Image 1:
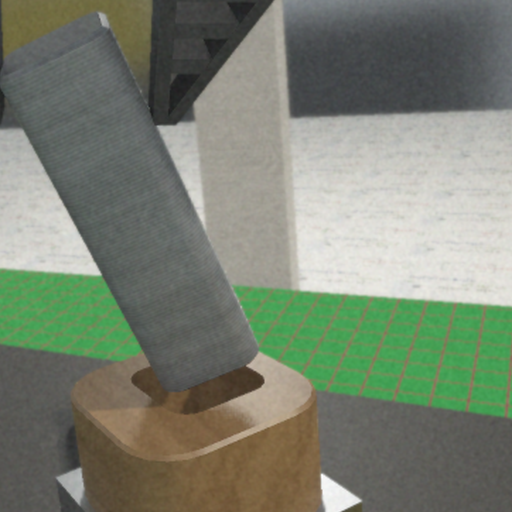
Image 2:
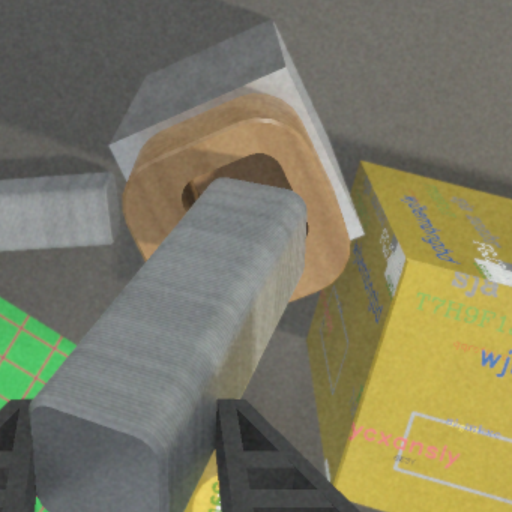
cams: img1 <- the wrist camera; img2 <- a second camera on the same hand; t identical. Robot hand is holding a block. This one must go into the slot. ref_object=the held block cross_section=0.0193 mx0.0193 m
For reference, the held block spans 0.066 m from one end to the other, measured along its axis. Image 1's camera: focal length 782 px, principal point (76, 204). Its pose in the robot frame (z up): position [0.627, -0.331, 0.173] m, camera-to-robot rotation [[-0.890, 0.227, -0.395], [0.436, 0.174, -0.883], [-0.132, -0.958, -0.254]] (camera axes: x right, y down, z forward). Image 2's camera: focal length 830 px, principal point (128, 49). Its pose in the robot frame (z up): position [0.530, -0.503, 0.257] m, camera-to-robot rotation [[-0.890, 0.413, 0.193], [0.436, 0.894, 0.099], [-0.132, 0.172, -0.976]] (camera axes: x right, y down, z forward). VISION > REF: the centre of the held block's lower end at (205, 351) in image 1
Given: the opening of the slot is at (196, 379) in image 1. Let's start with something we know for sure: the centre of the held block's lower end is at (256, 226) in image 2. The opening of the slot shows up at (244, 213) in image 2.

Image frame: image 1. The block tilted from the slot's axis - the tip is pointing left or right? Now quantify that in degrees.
Right, 17°

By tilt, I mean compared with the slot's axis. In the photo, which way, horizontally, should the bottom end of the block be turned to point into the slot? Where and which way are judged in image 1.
Left

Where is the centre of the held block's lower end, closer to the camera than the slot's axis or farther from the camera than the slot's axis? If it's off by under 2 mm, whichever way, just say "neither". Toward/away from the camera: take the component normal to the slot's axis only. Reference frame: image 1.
neither

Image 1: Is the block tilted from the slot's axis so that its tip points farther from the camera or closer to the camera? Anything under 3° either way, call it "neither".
Farther

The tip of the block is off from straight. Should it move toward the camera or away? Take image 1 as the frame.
toward

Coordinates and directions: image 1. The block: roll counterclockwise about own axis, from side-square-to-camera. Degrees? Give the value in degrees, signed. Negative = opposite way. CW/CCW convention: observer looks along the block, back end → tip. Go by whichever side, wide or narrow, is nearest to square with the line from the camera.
-5

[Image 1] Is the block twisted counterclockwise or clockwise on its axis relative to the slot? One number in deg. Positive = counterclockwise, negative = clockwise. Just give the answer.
-27

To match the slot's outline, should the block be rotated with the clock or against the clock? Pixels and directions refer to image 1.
against
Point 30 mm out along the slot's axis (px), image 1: (181, 231)
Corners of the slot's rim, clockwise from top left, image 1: (122, 376), (209, 344), (275, 382), (180, 420)
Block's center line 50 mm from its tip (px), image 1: (92, 126)
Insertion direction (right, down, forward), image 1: [0.13, 0.96, 0.25]
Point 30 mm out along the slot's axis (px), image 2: (245, 280)
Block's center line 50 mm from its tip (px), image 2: (147, 396)
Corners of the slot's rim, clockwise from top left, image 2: (173, 186), (271, 145), (316, 240), (218, 278)
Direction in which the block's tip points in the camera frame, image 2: [0.44, -0.29, 0.85]
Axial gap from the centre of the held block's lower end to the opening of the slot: 5.8 mm
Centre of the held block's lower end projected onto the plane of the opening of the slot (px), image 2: (256, 215)
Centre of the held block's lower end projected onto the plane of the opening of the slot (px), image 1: (208, 378)
